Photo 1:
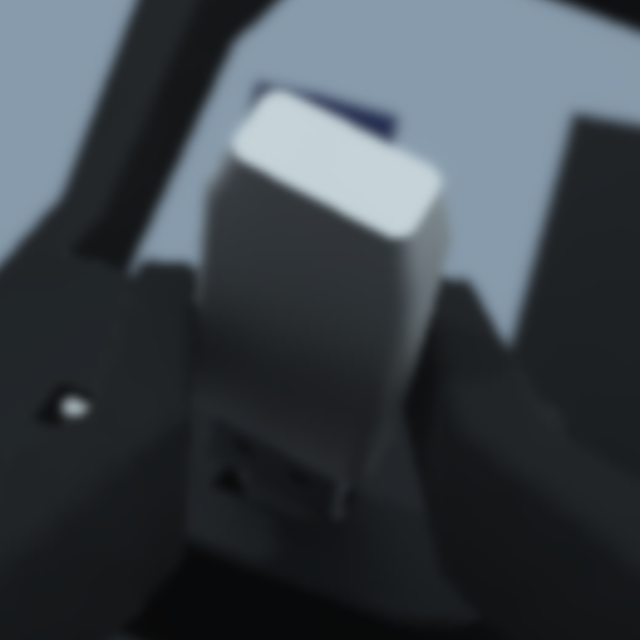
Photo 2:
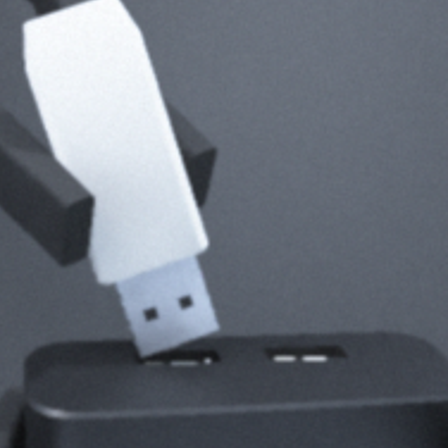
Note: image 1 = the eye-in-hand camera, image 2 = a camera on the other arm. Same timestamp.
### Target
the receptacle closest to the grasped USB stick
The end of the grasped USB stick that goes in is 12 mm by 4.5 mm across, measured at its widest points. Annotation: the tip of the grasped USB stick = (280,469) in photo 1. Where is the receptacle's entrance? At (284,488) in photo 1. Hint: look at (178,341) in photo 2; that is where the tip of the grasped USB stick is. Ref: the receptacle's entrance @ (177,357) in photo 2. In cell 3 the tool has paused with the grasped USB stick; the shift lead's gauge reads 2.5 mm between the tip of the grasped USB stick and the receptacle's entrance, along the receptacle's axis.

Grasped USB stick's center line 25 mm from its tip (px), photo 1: (304,339)
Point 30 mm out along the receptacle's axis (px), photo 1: (230,244)
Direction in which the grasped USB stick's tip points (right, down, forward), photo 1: [-0.07, 0.53, 0.84]
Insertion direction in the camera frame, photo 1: [0.14, 0.74, 0.65]
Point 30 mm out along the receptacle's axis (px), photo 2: (184,155)
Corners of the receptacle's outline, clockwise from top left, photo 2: (134,352), (215,349), (222,361), (138,364)
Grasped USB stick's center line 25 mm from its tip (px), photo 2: (124,178)
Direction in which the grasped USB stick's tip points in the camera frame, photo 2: [0.30, 0.92, 0.26]
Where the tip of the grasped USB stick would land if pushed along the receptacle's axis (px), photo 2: (178,357)
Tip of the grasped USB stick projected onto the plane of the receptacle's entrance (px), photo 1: (284,487)
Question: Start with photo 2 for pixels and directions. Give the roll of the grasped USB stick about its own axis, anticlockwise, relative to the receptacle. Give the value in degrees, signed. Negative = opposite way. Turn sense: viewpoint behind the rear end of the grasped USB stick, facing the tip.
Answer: 0
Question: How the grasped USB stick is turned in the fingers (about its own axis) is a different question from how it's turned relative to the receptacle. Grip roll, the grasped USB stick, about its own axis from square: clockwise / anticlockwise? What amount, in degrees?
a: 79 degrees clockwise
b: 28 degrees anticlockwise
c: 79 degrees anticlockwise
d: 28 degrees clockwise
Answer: d
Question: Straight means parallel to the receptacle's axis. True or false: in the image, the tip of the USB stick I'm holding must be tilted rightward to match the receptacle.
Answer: False
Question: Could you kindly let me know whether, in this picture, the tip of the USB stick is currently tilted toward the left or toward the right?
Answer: The tip is tilted toward the right.
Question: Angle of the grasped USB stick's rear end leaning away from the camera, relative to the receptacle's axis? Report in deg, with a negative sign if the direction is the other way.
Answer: 5
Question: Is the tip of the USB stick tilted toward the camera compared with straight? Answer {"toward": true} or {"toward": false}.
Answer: {"toward": true}
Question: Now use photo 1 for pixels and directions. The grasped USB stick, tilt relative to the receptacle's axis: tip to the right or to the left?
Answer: Left
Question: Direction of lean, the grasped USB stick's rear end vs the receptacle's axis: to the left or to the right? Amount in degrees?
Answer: 9 degrees right
